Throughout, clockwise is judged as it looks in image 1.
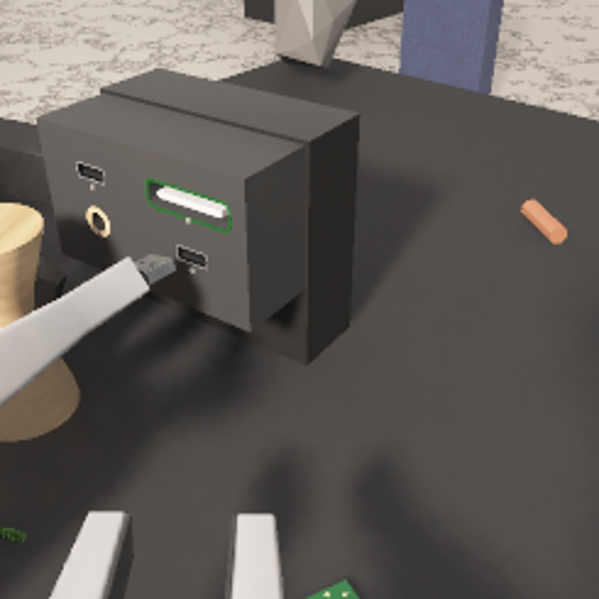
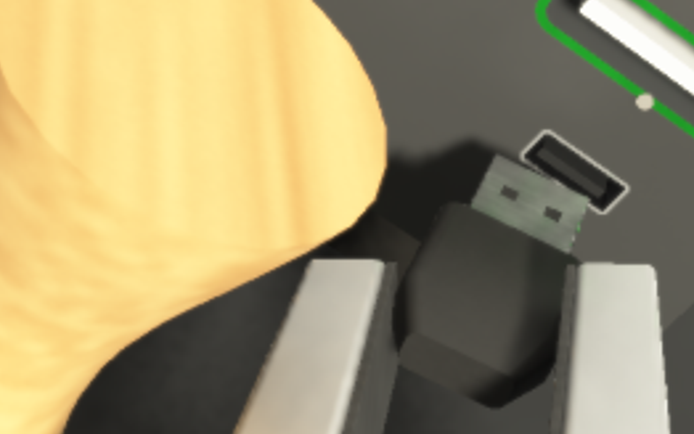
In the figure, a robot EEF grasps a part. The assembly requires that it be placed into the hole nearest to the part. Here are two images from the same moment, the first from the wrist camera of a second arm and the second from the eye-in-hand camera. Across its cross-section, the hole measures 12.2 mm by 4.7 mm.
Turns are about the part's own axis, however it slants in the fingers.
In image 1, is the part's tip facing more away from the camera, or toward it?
away

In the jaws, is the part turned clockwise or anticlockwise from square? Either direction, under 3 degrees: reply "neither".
clockwise

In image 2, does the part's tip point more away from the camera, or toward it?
away

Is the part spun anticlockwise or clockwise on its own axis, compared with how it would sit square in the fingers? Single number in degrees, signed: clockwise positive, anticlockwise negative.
23
